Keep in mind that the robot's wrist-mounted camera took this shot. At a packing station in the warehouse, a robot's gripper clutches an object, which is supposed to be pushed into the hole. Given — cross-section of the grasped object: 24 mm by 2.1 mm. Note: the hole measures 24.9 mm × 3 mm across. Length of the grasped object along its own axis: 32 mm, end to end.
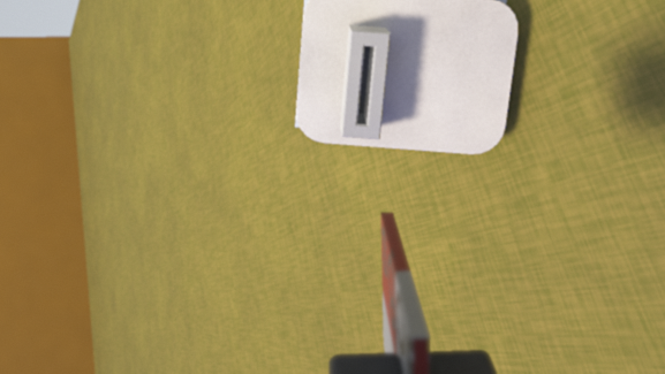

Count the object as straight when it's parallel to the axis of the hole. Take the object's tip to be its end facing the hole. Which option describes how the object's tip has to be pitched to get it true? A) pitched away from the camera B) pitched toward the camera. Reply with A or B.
B
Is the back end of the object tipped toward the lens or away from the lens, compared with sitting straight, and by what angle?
Toward the lens, 2°
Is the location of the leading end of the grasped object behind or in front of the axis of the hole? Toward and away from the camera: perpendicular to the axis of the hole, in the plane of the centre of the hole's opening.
behind
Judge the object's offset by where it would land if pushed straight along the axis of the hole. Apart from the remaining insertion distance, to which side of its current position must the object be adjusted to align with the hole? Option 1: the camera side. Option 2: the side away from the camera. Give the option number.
1
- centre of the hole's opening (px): (365, 86)
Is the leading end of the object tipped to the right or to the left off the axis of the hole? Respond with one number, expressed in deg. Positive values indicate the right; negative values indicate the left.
-1
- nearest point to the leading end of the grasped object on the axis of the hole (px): (399, 190)
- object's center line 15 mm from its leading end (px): (400, 335)
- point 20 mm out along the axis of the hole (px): (371, 103)
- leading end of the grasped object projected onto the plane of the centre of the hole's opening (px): (359, 136)
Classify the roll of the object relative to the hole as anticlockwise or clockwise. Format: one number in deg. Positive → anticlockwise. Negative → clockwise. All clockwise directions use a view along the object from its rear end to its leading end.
6
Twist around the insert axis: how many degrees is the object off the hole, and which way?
6°, counterclockwise
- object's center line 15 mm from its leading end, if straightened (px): (400, 339)
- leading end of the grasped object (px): (388, 278)
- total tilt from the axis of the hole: 2 deg
